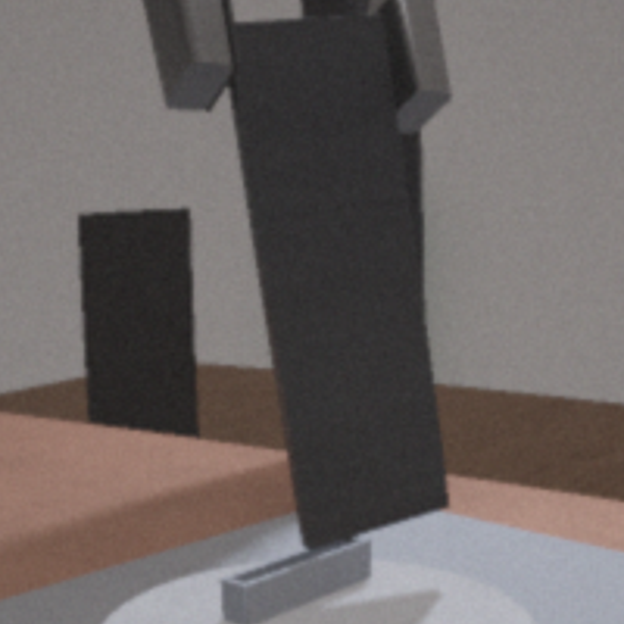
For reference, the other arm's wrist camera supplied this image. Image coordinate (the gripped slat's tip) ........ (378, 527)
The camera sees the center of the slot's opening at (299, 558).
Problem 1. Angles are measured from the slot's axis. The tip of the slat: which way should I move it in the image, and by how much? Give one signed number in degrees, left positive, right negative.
8°
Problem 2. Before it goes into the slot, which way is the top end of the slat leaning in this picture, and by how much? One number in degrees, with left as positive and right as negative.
8°
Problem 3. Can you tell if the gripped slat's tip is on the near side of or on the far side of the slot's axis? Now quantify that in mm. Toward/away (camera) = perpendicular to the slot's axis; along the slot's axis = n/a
6.1 mm to the far side
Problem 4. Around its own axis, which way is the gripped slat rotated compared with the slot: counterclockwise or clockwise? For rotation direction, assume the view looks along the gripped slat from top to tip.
clockwise
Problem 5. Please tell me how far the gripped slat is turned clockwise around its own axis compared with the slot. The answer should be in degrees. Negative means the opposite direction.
21
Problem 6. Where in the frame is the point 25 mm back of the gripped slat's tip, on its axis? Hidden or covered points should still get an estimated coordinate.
(358, 394)
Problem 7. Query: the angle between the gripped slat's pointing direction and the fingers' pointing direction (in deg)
26
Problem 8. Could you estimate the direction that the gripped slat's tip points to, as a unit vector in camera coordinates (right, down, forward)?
[0.14, 0.94, 0.29]
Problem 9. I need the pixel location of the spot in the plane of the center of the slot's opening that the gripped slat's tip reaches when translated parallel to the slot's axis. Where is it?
(378, 546)
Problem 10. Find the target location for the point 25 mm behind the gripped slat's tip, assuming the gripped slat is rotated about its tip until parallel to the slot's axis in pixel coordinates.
(377, 393)
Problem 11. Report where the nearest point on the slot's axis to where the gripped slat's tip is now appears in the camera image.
(298, 538)
